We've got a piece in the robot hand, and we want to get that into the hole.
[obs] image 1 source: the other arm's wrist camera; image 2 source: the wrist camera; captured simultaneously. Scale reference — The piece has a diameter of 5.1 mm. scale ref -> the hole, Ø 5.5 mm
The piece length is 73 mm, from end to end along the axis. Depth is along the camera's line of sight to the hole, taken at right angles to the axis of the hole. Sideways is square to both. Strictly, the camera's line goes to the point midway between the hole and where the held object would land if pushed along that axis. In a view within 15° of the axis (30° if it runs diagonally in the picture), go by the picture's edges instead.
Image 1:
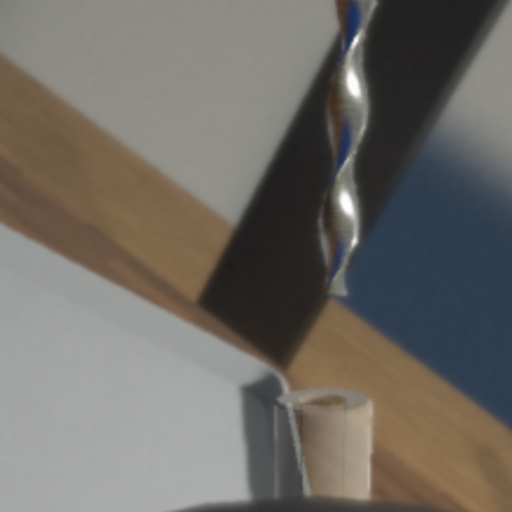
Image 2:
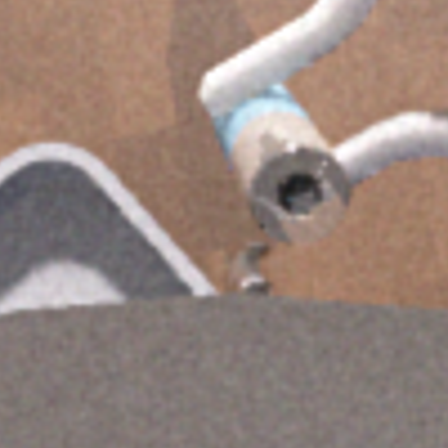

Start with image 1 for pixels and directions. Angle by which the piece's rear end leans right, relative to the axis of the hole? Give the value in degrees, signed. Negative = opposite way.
+3.6

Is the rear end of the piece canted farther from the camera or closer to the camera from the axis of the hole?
farther

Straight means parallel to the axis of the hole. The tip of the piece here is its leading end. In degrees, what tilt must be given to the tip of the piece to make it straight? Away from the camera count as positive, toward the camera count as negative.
+6.1°

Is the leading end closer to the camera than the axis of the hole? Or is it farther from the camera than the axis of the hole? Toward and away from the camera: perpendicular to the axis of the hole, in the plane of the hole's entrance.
farther

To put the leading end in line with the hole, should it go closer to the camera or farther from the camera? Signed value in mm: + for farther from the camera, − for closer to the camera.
-8.0

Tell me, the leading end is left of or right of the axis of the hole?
right
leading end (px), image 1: [334, 294]
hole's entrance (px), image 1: [323, 399]
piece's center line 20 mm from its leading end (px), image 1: [346, 122]
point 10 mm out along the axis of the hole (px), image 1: [324, 317]
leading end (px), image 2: [248, 251]
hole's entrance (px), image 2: [300, 196]
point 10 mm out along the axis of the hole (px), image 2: [313, 218]
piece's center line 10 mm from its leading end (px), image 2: [248, 278]
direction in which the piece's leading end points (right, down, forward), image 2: [-0.04, -0.38, 0.93]
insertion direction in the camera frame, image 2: [-0.16, -0.37, 0.91]
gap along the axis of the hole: 11.7 mm
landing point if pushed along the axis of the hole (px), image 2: [236, 222]
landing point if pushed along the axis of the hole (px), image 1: [333, 384]

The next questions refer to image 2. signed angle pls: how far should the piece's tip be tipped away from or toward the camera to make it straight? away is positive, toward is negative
-3.2°

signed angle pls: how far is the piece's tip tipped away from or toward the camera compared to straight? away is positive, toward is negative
+3.2°
